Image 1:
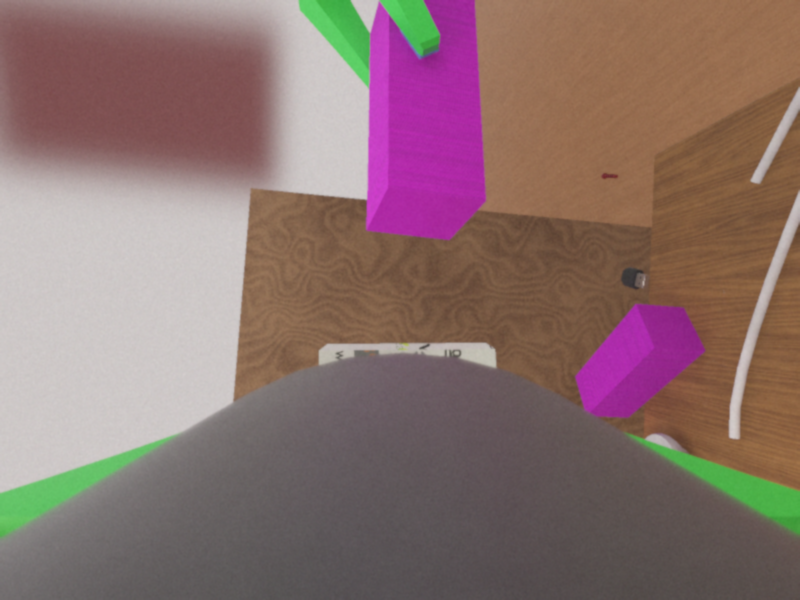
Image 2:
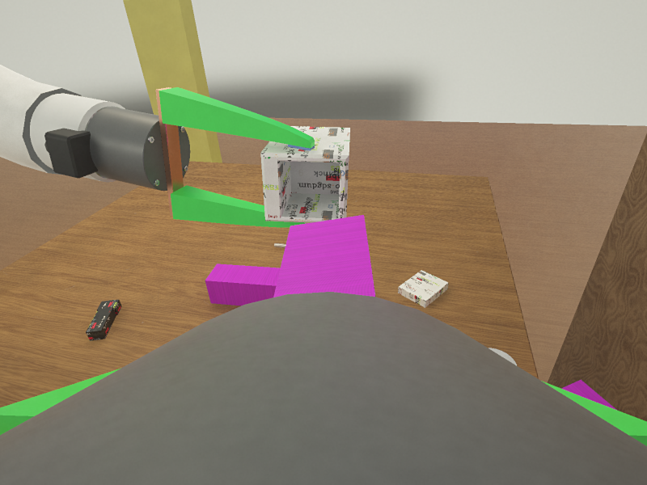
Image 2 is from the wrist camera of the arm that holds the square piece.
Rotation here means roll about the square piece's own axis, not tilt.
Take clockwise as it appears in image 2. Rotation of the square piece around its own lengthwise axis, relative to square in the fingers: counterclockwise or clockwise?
counterclockwise
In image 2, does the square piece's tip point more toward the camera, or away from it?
away
